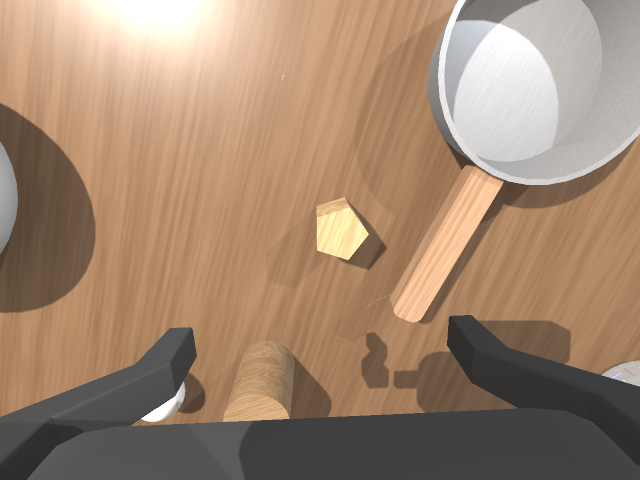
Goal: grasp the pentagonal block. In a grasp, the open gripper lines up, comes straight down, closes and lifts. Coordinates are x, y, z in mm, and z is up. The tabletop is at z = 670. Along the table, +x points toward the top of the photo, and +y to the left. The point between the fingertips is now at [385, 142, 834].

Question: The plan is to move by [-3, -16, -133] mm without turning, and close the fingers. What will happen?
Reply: It's held firmly, and lifts cleanly.

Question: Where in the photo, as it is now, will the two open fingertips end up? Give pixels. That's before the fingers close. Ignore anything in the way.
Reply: [283, 234] and [397, 229]

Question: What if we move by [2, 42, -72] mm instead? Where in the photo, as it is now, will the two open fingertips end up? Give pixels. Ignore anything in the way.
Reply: [156, 258] and [311, 251]
